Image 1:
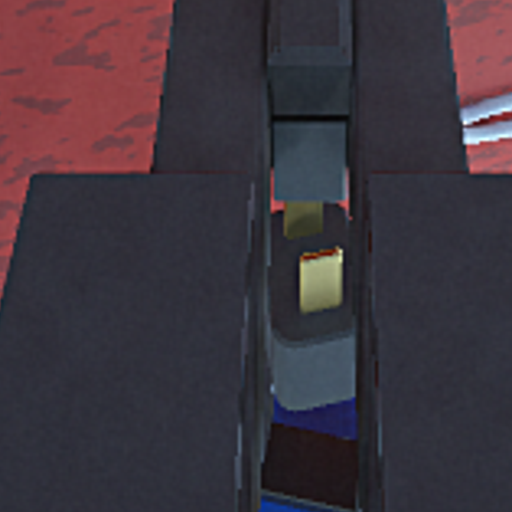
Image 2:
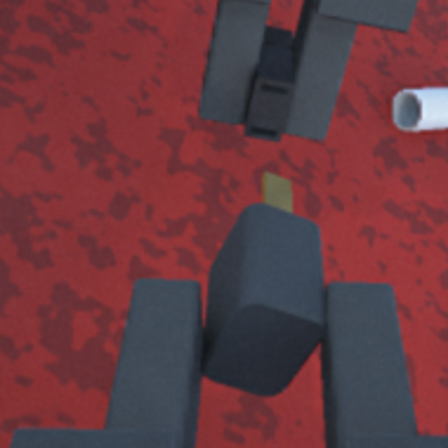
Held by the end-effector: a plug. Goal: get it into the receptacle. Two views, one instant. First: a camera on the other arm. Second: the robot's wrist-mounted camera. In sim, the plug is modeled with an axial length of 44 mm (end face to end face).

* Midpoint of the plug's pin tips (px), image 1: (311, 216)
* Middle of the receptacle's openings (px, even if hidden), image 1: (309, 140)
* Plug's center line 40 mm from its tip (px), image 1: (311, 328)
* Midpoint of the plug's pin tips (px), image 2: (264, 198)
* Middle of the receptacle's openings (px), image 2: (268, 111)
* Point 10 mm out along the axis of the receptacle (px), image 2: (268, 132)
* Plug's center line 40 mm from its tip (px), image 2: (262, 334)
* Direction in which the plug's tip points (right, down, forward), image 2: [0.01, -0.58, 0.82]
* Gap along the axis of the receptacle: 29.5 mm
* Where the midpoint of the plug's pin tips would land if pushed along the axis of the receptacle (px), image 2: (266, 126)
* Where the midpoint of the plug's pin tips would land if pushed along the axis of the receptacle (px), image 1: (312, 110)
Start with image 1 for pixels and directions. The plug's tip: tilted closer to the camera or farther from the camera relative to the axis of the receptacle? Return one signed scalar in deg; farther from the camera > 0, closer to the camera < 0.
0
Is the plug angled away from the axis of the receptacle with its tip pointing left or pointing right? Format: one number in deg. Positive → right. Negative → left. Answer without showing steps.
0
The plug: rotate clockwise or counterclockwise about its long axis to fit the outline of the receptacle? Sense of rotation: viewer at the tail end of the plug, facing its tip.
Counterclockwise
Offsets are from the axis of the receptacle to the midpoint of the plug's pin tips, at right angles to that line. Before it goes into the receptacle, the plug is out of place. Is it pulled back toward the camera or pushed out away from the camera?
Pushed out
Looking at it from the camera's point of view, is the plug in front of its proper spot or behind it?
behind
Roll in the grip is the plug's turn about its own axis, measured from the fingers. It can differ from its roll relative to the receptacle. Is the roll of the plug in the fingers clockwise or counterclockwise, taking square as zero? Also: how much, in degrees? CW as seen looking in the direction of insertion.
Clockwise, 24°
